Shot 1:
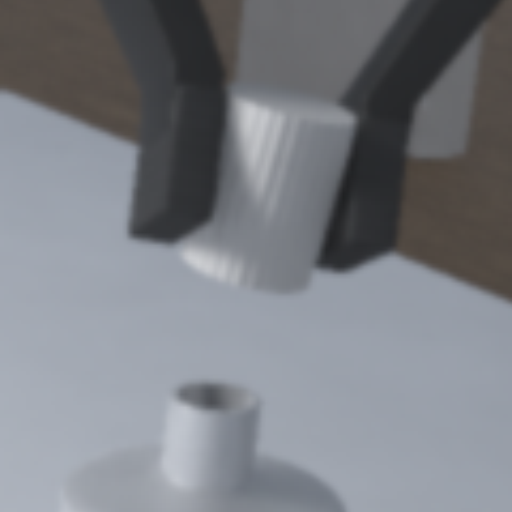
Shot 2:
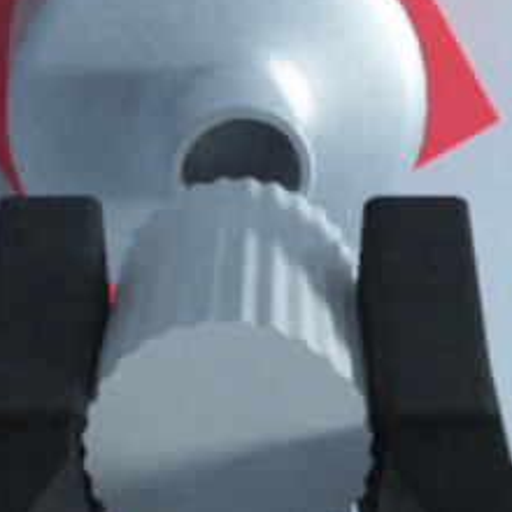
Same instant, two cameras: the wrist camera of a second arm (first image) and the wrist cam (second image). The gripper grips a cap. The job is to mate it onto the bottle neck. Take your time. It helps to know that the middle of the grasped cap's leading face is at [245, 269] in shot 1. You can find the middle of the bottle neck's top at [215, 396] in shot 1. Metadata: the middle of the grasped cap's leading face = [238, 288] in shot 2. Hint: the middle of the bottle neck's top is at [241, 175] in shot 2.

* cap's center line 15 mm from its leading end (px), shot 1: [269, 183]
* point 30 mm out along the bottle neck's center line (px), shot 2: [287, 303]
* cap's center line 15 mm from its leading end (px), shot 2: [232, 365]
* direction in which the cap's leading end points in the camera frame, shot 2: [0.03, -0.32, 0.95]
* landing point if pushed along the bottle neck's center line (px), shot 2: [211, 197]
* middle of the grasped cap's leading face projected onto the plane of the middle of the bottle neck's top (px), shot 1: [231, 392]

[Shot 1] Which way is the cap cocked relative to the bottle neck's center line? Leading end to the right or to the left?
left

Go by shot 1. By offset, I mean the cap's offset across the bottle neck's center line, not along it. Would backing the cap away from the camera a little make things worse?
Yes

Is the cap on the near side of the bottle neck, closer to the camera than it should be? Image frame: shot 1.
No

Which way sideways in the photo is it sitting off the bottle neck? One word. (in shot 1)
right

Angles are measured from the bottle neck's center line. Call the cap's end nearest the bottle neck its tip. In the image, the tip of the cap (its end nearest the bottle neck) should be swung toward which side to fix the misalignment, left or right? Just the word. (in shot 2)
left

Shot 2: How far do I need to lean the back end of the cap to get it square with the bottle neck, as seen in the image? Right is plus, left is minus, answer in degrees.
8°
